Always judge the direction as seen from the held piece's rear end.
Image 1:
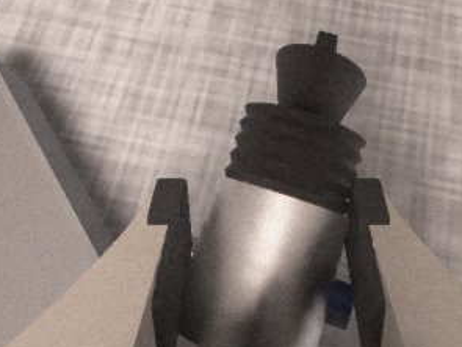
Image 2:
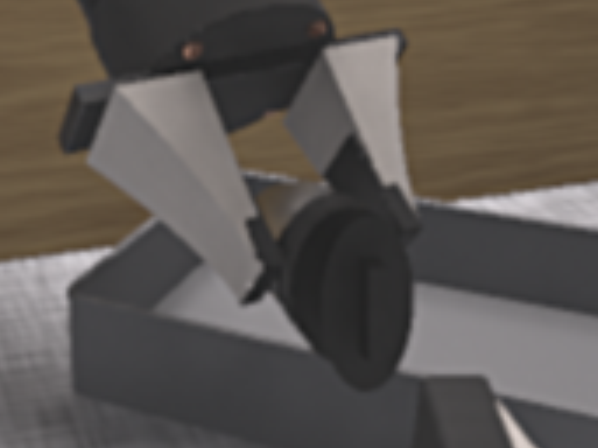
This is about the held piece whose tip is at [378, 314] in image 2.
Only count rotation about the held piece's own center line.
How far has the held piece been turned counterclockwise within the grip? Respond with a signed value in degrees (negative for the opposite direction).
+5

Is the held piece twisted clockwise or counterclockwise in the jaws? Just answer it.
Counterclockwise
